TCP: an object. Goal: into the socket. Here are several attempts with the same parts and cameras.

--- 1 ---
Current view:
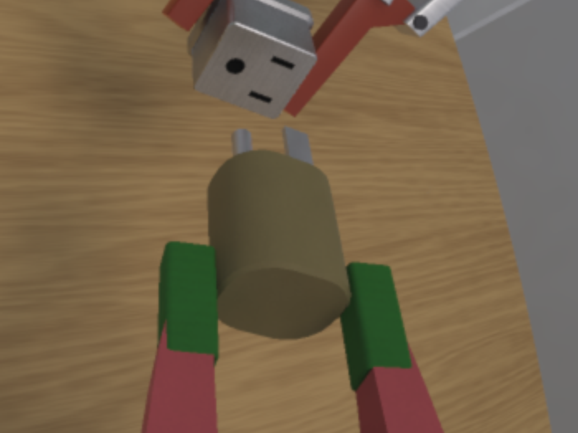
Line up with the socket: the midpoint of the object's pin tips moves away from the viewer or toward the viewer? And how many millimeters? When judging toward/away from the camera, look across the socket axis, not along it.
Away, 0.1 mm
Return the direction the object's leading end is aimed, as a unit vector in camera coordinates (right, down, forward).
[0.00, -0.66, 0.75]

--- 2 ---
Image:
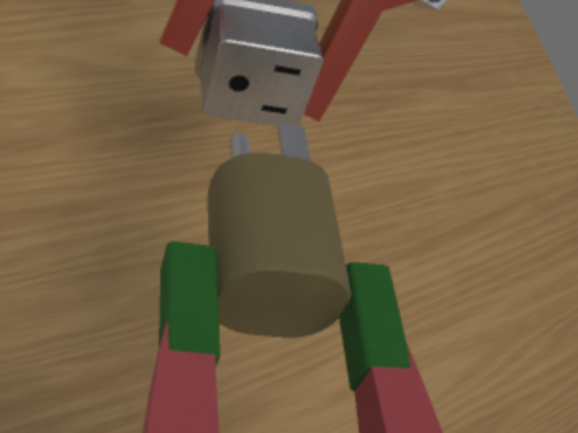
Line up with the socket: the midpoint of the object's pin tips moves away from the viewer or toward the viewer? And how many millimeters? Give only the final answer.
Toward, 3.7 mm
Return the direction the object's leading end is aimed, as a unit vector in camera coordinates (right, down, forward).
[0.00, -0.66, 0.75]

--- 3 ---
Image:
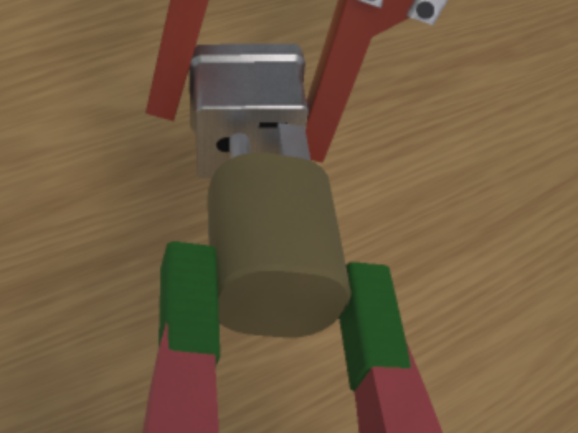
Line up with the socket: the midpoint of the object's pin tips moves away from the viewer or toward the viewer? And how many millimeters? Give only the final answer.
Away, 2.9 mm
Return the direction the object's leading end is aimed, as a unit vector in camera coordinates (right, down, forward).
[0.00, -0.66, 0.75]

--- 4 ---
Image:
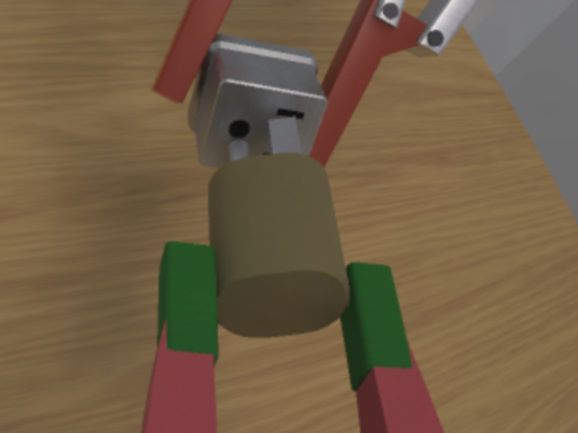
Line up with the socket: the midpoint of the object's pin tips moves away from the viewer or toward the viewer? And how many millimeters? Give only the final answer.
Toward, 2.0 mm
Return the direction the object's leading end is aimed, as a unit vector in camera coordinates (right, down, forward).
[0.00, -0.66, 0.75]

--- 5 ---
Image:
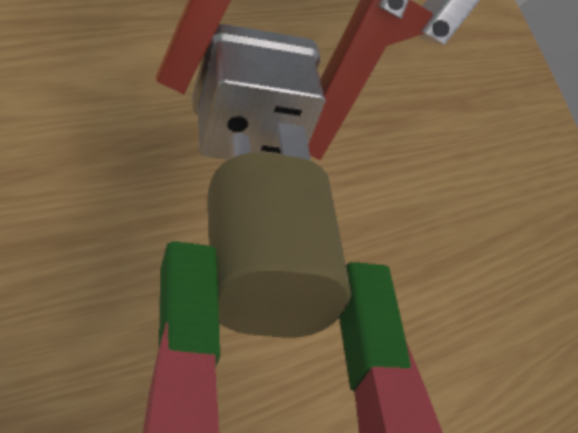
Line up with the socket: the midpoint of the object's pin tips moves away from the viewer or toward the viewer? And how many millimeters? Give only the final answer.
0.0 mm
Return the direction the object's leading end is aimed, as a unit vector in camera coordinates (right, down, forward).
[0.00, -0.66, 0.75]

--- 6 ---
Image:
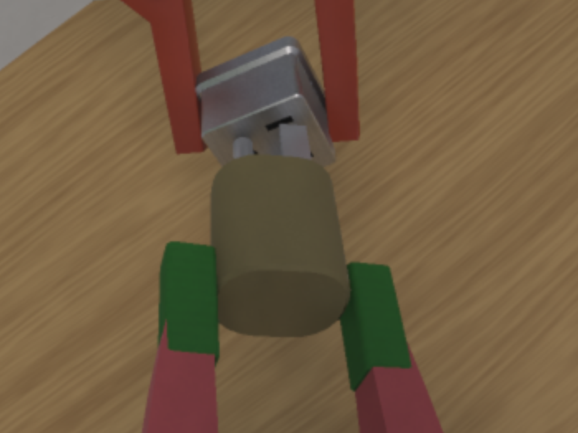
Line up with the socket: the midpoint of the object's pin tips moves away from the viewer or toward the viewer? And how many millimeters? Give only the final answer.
Away, 2.4 mm
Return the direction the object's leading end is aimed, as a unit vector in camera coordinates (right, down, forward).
[0.02, -0.64, 0.76]

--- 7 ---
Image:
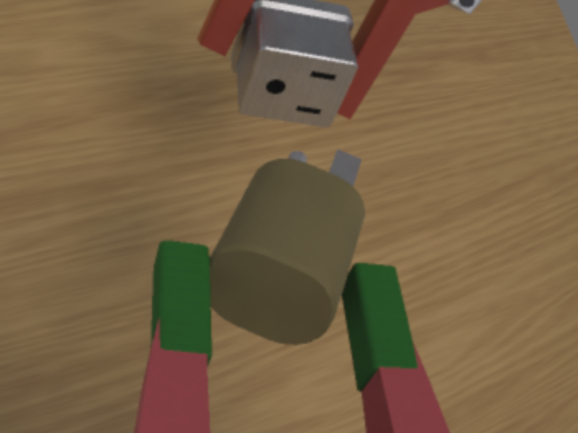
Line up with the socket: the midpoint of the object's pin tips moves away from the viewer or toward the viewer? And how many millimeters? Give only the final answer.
Toward, 3.6 mm
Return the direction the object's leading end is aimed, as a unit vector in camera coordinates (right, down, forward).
[0.36, -0.51, 0.78]

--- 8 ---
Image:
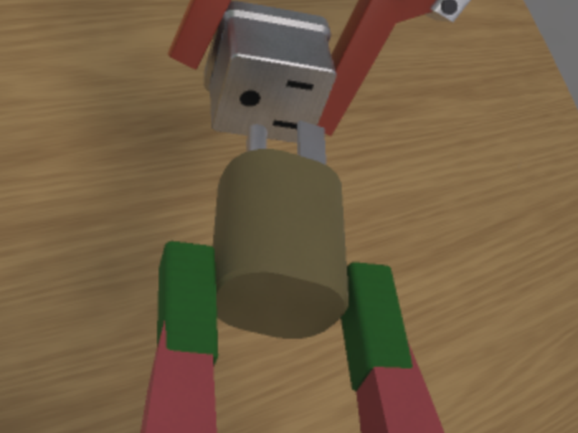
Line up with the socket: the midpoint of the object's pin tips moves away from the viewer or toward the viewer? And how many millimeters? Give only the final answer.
Toward, 2.1 mm
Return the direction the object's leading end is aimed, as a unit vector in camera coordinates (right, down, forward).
[0.10, -0.69, 0.71]
